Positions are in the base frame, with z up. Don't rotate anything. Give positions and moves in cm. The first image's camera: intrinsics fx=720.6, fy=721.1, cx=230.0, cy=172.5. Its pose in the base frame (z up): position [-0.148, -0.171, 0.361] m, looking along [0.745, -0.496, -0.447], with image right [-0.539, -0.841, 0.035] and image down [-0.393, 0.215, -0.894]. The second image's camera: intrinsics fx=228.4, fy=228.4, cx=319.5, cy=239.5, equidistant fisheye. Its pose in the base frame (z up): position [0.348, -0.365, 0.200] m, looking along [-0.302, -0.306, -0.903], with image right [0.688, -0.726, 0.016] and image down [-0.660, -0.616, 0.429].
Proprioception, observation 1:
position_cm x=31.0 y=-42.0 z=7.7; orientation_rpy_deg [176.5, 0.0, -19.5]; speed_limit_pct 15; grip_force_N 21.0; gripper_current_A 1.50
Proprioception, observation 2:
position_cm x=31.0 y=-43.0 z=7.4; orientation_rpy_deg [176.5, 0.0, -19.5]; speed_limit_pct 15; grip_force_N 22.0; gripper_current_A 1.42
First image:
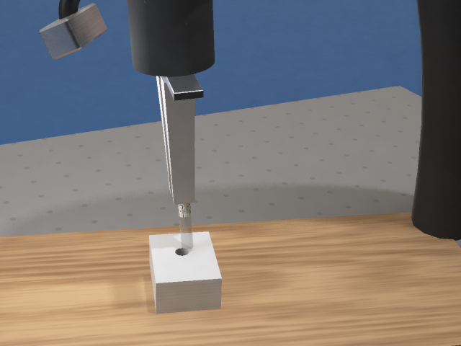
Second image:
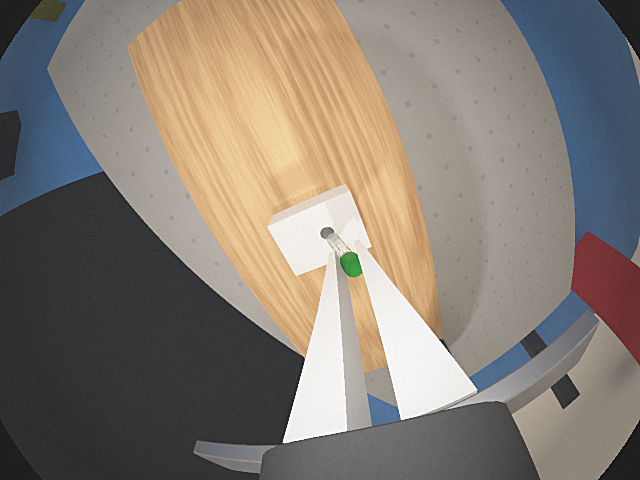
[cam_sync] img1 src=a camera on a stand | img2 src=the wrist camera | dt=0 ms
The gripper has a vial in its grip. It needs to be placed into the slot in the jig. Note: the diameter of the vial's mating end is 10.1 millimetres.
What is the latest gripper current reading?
1.42 A
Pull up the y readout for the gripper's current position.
-43.0
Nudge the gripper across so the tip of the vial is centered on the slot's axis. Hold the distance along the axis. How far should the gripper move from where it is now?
x=0.0 y=0.5 z=0.0
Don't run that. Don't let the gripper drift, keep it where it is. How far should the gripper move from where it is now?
x=0.0 y=0.0 z=0.0
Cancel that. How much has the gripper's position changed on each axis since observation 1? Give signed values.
x=0.0 y=-1.0 z=-0.3
